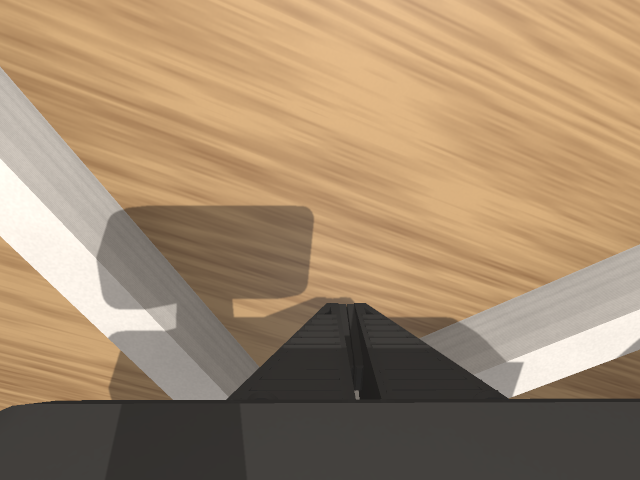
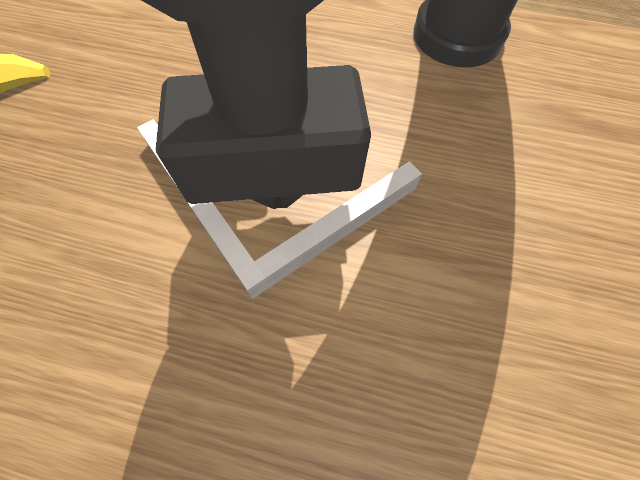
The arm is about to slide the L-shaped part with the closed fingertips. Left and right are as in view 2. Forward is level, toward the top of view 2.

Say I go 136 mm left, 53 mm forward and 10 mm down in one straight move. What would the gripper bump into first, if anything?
The L-shaped part
